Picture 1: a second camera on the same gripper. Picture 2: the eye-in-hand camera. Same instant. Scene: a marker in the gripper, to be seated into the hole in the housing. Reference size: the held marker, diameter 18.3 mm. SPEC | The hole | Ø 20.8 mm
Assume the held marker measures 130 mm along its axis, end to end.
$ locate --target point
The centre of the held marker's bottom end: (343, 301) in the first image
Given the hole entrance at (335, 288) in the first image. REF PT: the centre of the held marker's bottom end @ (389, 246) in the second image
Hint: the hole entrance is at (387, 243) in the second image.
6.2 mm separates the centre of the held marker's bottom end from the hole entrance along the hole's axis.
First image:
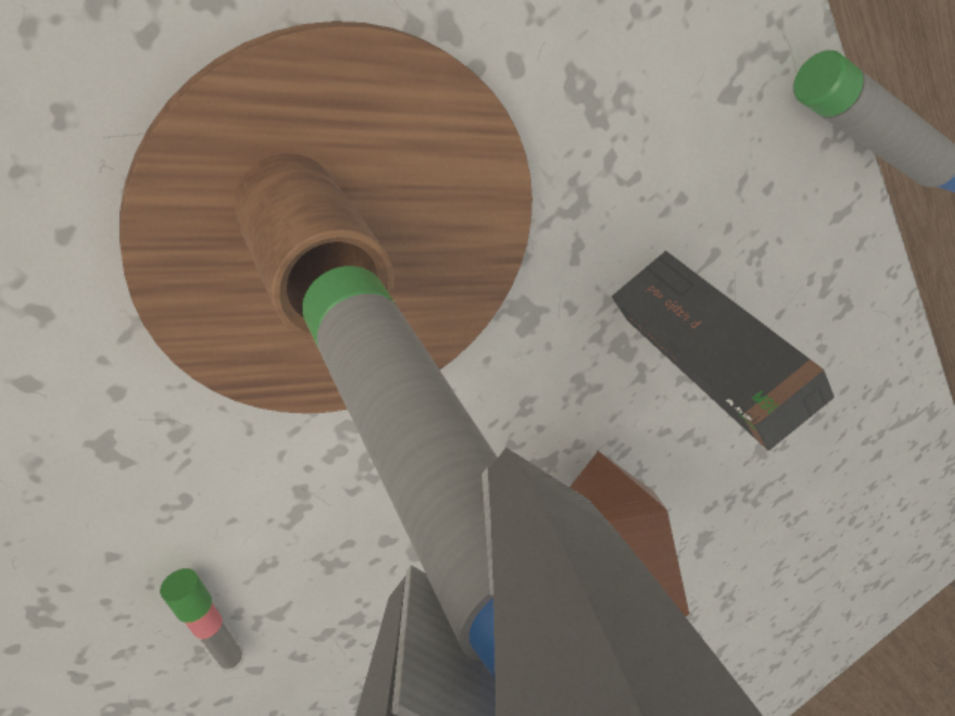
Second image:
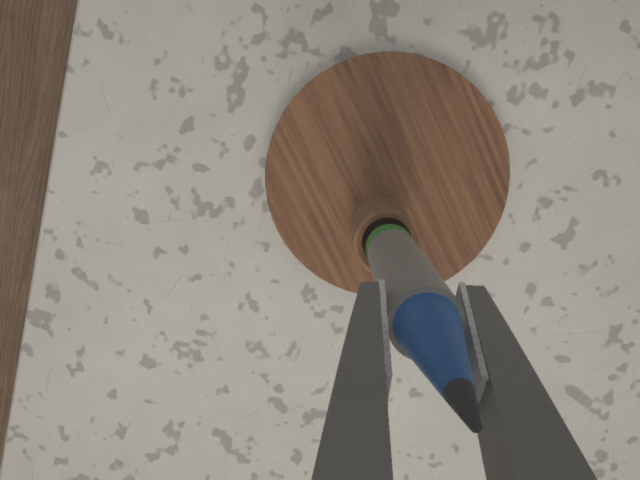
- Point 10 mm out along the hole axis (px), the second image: (390, 248)
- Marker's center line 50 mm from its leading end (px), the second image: (405, 281)
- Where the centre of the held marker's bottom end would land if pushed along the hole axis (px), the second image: (387, 243)
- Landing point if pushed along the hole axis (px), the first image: (335, 288)
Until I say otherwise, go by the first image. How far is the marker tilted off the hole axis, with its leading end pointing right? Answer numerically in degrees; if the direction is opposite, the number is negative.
0.2
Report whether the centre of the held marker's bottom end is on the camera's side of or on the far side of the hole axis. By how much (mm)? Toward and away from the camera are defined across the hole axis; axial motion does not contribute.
0 mm
